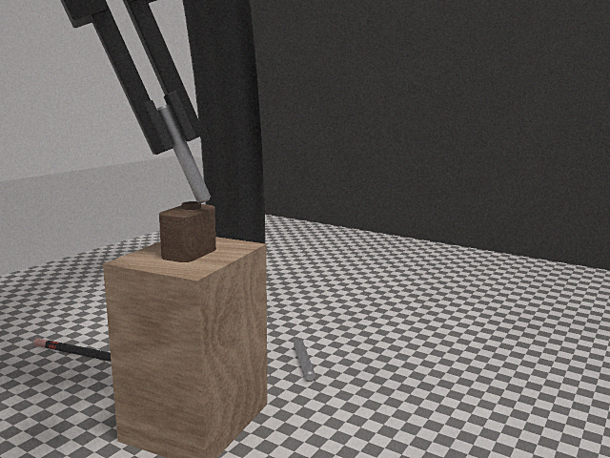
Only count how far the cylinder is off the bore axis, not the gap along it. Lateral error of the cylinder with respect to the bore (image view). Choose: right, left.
Right
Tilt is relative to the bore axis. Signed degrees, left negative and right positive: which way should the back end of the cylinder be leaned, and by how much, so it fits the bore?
+22°
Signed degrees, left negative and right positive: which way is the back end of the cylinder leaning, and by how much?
-22°
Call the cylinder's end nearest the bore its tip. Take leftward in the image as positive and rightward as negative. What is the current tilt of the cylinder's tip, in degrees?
-22°
